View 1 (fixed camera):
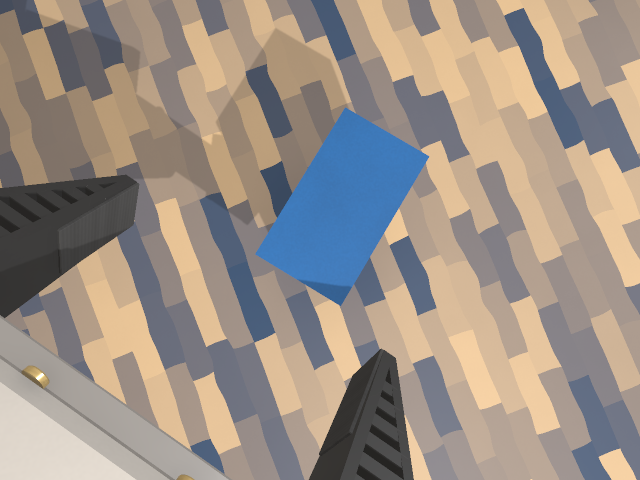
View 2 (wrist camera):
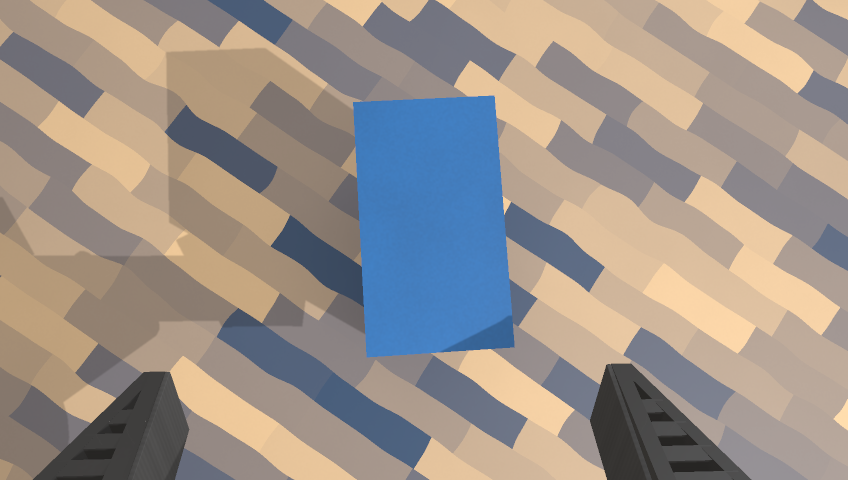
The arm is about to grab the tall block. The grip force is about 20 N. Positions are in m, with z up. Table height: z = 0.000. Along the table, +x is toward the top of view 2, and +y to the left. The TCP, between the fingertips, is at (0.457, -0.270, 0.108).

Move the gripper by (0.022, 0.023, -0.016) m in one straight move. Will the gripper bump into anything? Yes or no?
Yes

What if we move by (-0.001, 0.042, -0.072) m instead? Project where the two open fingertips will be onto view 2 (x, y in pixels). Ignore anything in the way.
(118, 373) and (388, 368)

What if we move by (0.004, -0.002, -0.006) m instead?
(201, 375) and (596, 368)
